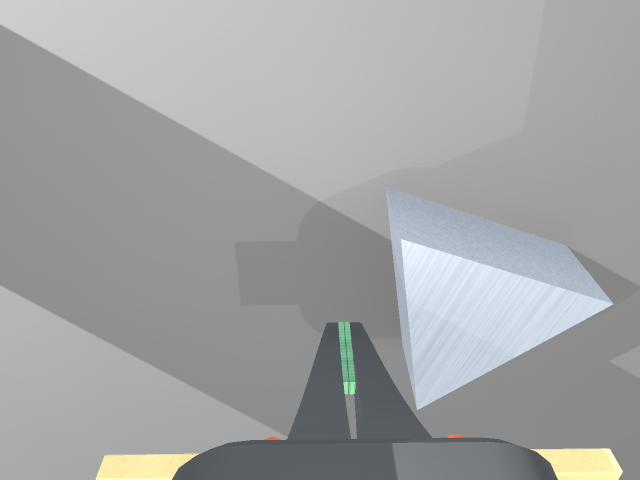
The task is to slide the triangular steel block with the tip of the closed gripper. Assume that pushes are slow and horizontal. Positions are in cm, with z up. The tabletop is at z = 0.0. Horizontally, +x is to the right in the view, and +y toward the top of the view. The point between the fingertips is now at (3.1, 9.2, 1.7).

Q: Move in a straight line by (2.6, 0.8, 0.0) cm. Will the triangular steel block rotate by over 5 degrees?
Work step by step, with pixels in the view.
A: The push goes from (343, 326) to (431, 305).
In the view, it goes mostly right.
The center of mass is at (462, 292). Projected to the push's height, it's at (464, 297).
The push's line passes through the center of mass.
Pushing right, through the center of mass, slides it with almost no turn.
Answer: No.
